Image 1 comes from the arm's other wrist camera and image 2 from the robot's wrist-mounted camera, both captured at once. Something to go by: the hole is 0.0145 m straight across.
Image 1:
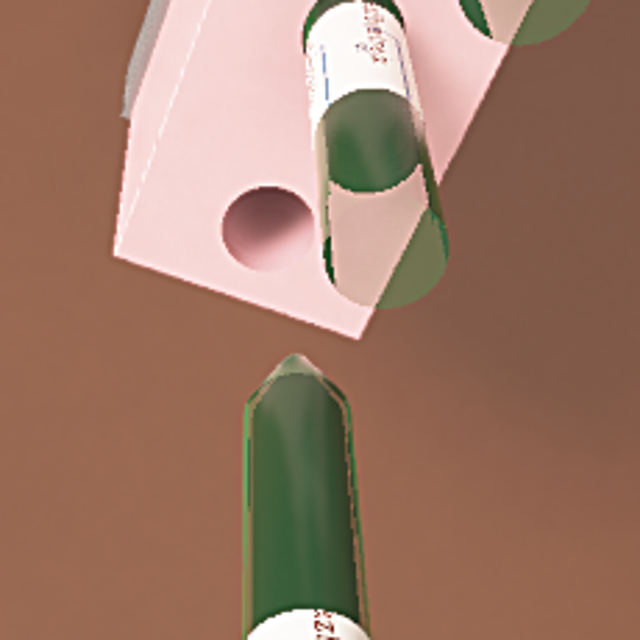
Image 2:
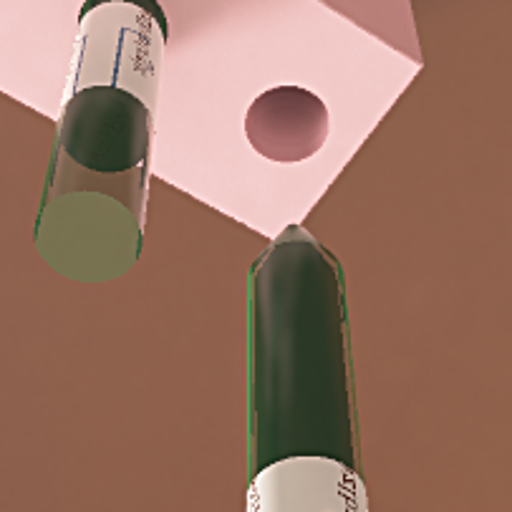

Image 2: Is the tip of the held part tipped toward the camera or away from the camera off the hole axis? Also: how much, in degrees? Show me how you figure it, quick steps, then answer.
If it were straight, the held part would be seen about 33° from end-on
It's seen about 33° from end-on
Its back end leans 33 - 33 = 0°
So: 0 degrees
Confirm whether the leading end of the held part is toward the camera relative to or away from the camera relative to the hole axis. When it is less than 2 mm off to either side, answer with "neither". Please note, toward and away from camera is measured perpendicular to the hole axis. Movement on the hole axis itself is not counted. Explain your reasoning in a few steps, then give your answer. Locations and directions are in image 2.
Image 2: tip at (293, 233), hole at (287, 124)
Image 1: tip at (295, 364), hole at (268, 229)
Let g be the gap along the axis, d the offset away from image 2's camera, and s the offset to the right in image 2
s ≈ 0.2 mm
In image 2 it looks 15.6 mm out along the axis: 0.48 g + 0.88 d = 15.6
In image 1 it looks 3.0 mm across the axis (right is positive): -0.98 d + 0.22 s = 3.0
Solving: g = 38.0 mm, d = -3.0 mm
So: Toward
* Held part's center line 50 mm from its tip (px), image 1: (306, 620)
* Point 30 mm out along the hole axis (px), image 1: (271, 334)
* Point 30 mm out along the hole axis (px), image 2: (291, 220)
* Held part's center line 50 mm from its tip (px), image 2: (304, 465)
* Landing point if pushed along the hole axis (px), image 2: (287, 108)
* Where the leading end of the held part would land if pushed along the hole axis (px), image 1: (288, 226)
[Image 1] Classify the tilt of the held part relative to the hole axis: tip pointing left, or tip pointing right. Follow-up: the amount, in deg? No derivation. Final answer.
0 degrees
